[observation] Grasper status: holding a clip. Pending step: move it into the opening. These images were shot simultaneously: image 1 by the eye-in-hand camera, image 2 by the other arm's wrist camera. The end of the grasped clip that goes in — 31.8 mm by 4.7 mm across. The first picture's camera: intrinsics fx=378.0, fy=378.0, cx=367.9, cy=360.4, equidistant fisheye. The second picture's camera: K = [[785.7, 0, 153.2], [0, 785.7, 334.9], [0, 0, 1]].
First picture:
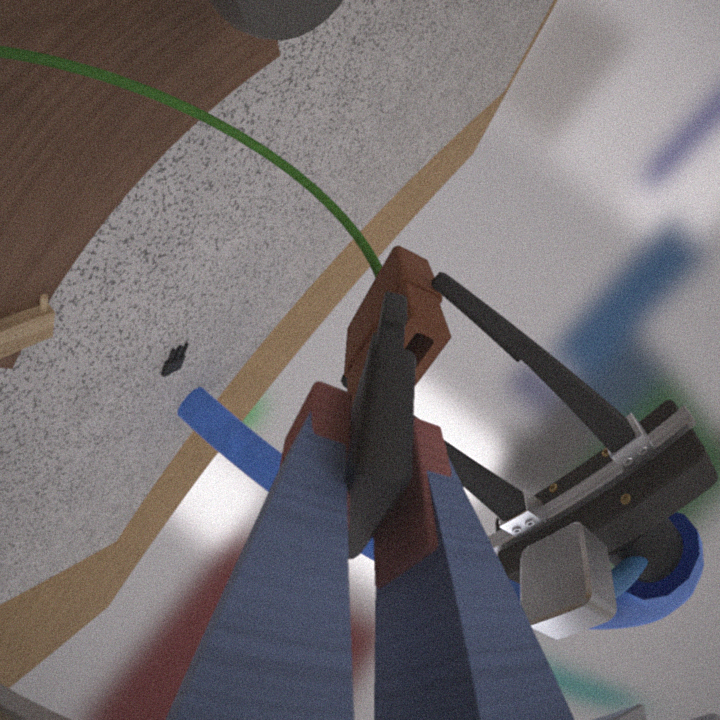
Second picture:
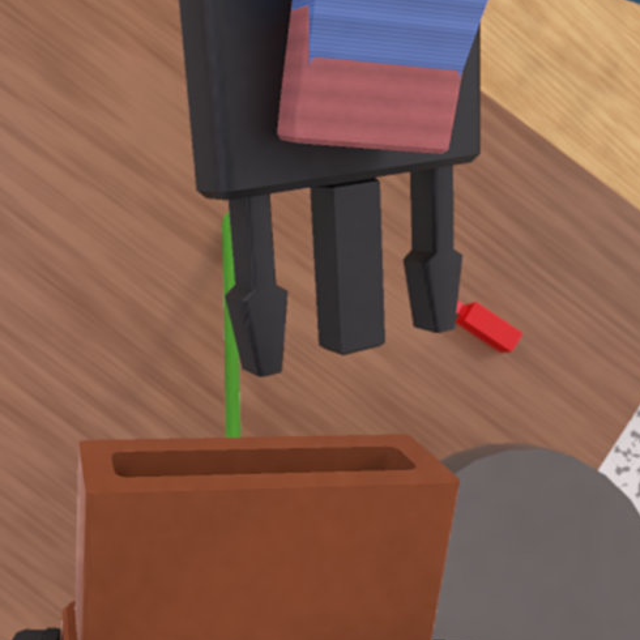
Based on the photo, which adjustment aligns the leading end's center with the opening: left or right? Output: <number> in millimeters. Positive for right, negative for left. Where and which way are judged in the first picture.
2.9

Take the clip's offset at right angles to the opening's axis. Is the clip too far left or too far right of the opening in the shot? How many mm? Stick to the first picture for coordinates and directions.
Left, 2.9 mm

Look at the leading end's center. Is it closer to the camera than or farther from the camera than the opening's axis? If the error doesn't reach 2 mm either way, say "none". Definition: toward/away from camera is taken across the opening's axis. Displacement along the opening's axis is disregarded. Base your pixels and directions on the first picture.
closer

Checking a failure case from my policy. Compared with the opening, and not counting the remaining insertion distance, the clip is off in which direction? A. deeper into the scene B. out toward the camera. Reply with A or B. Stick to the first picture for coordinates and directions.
B

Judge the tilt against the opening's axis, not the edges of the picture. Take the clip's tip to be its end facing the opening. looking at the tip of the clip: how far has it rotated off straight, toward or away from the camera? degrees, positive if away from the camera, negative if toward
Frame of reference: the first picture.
-6°

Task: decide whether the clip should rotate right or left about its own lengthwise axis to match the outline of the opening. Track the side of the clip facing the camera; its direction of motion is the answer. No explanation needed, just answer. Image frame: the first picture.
right

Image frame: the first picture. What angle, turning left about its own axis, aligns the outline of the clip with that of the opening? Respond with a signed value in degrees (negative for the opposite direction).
-14

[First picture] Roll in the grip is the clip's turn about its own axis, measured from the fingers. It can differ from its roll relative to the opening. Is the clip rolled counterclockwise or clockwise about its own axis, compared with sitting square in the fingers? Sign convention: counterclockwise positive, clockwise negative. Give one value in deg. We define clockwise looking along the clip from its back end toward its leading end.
15

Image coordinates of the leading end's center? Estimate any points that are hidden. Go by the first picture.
(380, 344)

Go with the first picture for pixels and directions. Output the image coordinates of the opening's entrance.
(394, 380)

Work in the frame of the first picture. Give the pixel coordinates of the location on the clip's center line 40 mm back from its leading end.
(358, 504)

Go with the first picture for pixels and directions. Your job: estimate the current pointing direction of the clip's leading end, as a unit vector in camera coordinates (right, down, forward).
[0.11, -0.67, 0.74]

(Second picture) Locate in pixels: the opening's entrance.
(264, 460)

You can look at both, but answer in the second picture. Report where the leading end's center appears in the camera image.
(351, 347)

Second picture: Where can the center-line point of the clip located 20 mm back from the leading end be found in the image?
(344, 182)

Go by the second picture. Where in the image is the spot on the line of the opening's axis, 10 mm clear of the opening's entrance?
(273, 373)

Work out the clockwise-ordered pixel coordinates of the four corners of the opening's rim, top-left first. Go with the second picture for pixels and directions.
(109, 452), (395, 446), (420, 469), (115, 477)

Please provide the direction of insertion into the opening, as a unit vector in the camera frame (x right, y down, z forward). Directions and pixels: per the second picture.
[-0.05, 0.96, 0.29]

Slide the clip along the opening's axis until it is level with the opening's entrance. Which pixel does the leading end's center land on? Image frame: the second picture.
(343, 415)

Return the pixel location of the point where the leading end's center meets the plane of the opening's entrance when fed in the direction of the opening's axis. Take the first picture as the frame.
(379, 324)

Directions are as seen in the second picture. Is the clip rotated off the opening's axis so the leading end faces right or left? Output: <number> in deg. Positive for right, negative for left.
9

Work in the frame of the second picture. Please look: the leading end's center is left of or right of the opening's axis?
right
